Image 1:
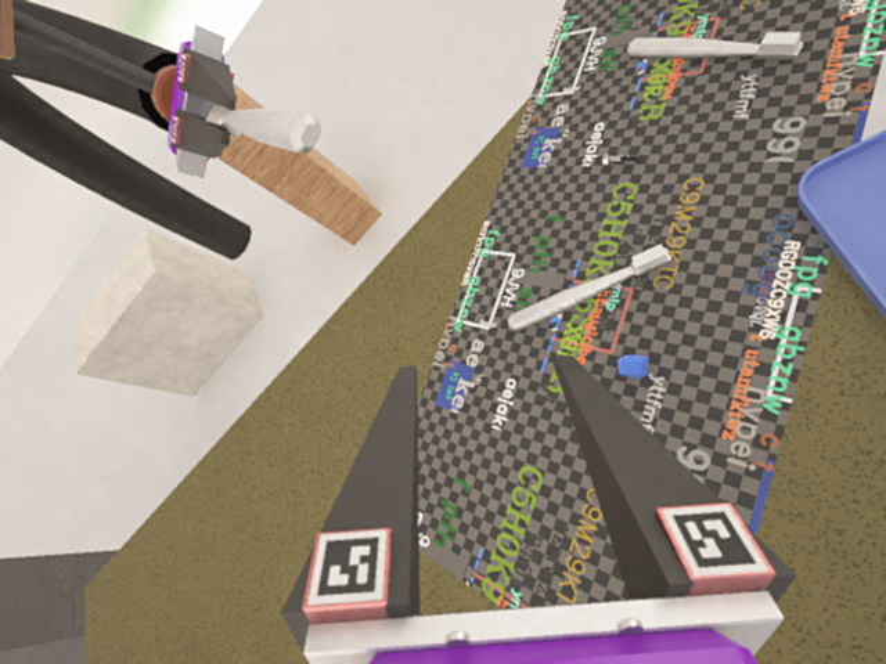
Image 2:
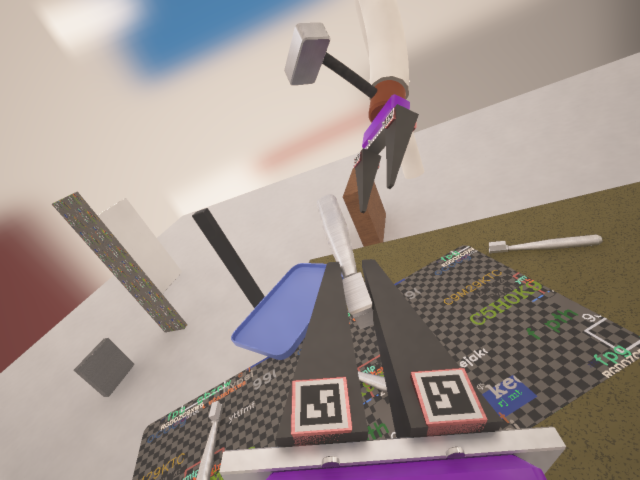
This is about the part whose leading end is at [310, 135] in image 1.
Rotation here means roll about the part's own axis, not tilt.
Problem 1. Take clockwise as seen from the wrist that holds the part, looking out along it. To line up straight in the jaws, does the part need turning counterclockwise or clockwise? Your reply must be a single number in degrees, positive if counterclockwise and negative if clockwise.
-19.7
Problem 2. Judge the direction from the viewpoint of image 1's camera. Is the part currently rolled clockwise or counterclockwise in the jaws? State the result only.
clockwise
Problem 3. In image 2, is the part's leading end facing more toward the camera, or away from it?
away
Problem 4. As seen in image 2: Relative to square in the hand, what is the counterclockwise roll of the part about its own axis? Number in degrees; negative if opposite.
19.7
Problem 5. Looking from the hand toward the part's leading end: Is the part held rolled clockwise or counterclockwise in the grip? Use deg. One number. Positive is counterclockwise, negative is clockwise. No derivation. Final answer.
19.7
